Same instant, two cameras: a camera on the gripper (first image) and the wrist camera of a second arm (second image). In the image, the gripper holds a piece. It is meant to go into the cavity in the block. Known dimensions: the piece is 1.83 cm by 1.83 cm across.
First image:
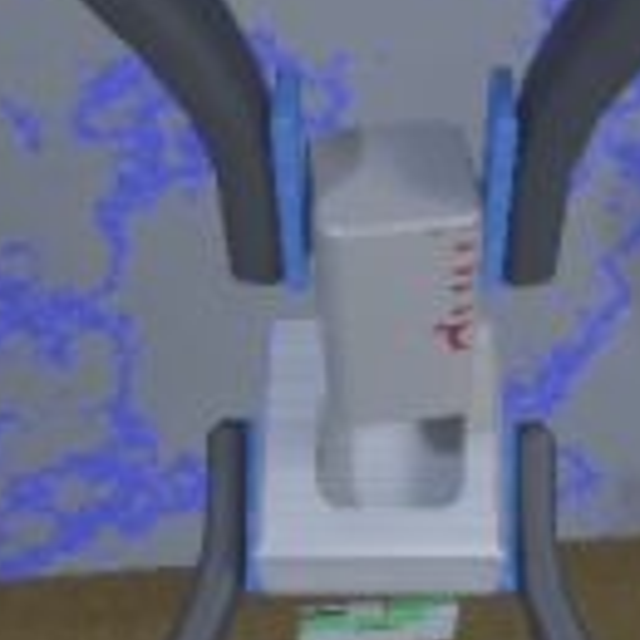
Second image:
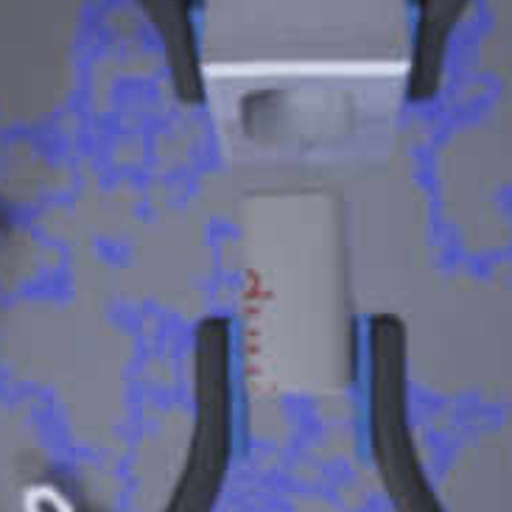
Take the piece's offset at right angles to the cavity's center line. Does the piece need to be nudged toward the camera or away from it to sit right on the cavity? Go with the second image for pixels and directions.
Toward it
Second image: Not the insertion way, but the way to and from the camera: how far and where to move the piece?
3.4 mm closer to the camera
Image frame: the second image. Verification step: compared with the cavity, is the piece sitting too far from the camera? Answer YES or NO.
YES
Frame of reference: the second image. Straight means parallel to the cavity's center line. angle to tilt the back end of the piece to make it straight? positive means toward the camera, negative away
+12°
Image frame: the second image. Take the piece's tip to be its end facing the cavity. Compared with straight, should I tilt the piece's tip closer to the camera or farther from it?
Farther from the camera.
